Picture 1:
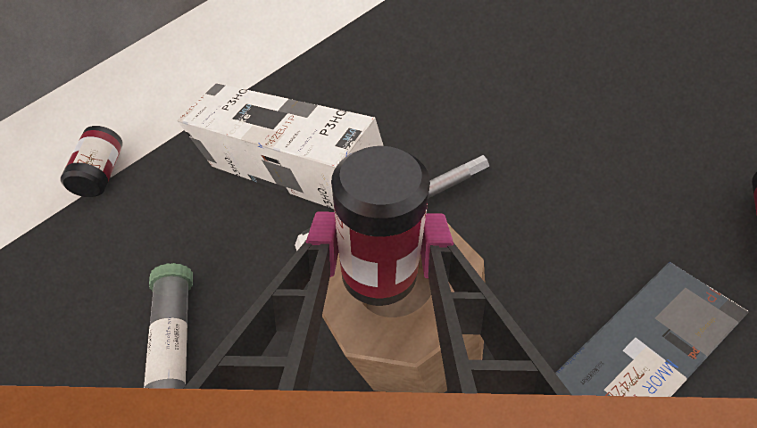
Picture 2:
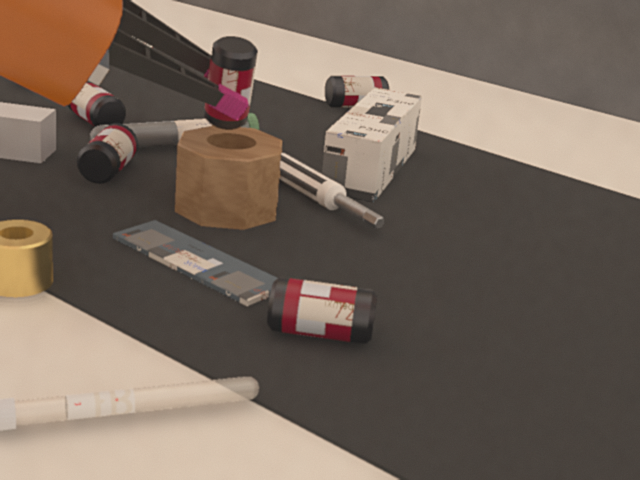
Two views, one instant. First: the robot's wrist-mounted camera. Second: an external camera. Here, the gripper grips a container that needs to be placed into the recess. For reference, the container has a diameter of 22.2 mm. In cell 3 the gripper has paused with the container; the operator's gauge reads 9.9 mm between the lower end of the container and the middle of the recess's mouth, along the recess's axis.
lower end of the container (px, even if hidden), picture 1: (379, 275)
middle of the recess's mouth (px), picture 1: (395, 279)
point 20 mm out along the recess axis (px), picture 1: (381, 246)
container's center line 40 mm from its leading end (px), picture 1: (380, 182)
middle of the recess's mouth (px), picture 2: (231, 141)
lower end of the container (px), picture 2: (225, 120)
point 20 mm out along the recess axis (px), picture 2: (233, 103)
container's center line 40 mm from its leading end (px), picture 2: (235, 49)
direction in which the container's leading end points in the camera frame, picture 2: [-0.18, 0.79, 0.59]
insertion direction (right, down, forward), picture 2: [-0.10, 0.91, 0.40]
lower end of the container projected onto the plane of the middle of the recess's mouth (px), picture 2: (224, 139)
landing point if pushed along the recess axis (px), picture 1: (386, 290)
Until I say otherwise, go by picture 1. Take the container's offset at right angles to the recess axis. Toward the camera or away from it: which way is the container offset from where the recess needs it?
Toward
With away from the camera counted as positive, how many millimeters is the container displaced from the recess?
-2 mm
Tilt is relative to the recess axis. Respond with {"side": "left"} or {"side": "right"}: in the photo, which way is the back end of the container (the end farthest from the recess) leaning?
{"side": "right"}
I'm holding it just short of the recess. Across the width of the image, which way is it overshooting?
To the left.
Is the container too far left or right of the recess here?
left
